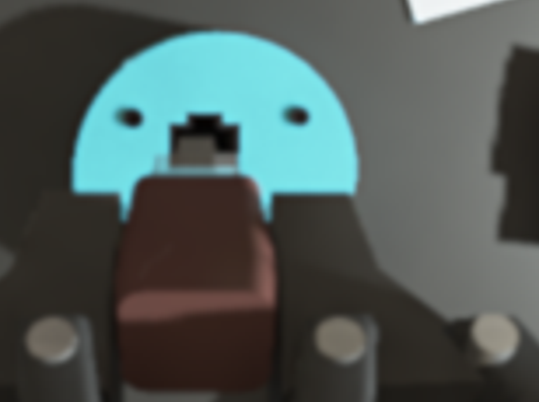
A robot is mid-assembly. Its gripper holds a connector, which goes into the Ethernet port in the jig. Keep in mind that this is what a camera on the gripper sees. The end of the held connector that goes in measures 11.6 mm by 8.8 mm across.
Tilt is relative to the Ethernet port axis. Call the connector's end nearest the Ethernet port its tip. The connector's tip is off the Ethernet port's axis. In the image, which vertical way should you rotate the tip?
Down

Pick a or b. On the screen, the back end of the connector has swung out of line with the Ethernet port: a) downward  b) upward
a

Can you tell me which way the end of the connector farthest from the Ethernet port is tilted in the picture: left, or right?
Left

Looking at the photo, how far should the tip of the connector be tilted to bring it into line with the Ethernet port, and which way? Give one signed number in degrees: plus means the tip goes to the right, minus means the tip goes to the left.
-4°

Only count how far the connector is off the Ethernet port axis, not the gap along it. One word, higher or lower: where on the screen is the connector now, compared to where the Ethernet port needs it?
higher

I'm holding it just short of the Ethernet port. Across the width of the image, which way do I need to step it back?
To the right.

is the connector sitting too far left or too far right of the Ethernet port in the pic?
too far left

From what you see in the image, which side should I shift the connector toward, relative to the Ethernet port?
The right
